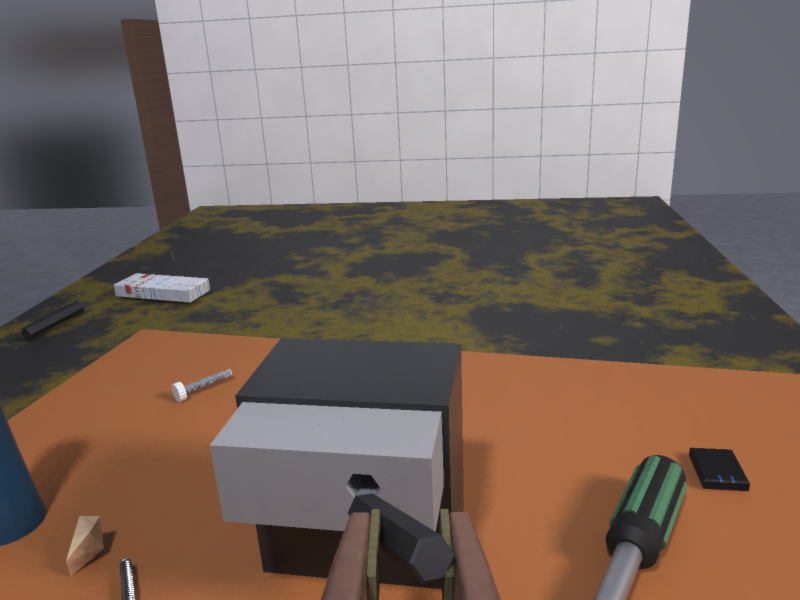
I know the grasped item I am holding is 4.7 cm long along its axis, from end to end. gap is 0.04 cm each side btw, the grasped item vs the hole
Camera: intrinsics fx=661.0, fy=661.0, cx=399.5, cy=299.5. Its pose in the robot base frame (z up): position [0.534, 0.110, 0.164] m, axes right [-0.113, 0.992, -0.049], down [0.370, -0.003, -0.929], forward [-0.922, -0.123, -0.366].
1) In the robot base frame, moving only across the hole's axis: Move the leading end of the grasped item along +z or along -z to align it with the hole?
-z

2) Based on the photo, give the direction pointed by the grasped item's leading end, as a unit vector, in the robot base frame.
[-0.79, -0.42, -0.44]

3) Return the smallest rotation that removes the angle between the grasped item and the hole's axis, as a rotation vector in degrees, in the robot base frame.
[2, 27, -29]

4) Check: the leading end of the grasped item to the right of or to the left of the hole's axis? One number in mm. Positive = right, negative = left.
2.2

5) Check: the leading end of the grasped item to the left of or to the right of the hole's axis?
right

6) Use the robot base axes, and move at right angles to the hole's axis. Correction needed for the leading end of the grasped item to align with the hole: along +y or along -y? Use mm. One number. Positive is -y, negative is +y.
3.4

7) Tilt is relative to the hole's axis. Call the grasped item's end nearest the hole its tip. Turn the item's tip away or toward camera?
toward

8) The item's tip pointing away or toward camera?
away

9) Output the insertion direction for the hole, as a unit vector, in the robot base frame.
[-1.00, 0.06, 0.00]

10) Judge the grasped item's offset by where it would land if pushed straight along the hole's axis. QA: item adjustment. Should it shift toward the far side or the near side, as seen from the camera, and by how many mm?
Far side, 4.0 mm

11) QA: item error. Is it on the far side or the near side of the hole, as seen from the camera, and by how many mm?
Near side, 4.0 mm

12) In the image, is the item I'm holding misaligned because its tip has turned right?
No

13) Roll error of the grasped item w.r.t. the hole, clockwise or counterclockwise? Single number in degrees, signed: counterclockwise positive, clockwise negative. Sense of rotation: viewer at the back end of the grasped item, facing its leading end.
0
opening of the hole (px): (363, 487)
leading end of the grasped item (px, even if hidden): (364, 509)
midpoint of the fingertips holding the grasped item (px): (409, 533)
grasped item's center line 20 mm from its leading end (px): (388, 527)
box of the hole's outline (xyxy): [346, 473, 379, 500]
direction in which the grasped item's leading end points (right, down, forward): [-0.31, 0.11, 0.94]
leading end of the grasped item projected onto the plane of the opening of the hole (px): (374, 478)
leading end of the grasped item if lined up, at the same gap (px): (351, 518)
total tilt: 40°
